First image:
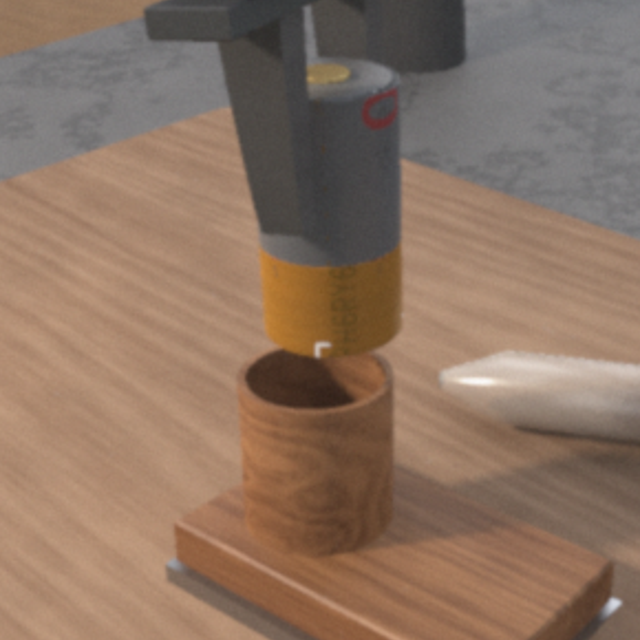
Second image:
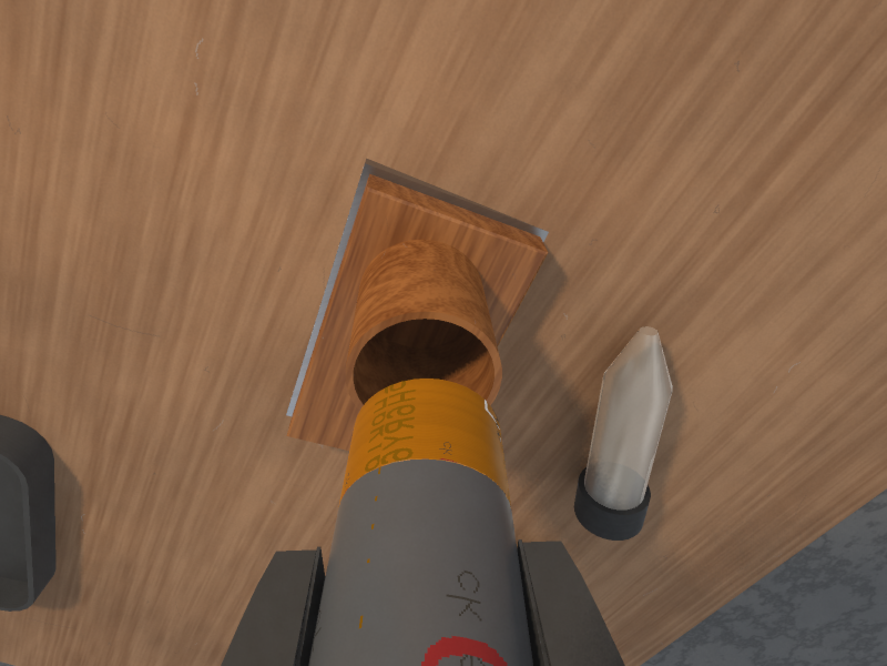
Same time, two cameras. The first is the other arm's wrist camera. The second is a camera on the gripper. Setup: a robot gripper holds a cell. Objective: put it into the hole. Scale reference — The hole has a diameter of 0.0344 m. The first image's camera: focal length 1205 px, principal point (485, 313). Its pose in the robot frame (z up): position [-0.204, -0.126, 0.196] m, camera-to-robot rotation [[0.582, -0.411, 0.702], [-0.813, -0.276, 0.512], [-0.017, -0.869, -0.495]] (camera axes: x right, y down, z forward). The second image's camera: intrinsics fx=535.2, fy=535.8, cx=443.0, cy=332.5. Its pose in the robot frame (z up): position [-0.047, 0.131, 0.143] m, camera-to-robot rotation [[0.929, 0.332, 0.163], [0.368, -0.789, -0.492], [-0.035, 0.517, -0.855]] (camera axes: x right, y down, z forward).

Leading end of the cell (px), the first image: (334, 324)
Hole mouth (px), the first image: (316, 374)
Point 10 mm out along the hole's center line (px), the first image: (315, 338)
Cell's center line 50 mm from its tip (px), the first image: (325, 125)
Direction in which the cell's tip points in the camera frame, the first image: [-0.02, 0.89, 0.46]
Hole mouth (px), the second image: (424, 378)
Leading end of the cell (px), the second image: (427, 435)
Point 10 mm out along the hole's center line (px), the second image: (425, 406)
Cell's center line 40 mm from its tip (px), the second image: (423, 607)
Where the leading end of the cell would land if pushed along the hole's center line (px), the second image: (425, 394)
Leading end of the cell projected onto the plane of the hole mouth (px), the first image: (335, 377)
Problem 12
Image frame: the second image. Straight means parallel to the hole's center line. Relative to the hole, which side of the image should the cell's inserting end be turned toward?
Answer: Left
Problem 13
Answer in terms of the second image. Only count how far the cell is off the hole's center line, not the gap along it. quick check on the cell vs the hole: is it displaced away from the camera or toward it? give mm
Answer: away from the camera, 4.9 mm
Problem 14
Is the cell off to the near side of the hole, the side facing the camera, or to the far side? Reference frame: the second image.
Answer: far
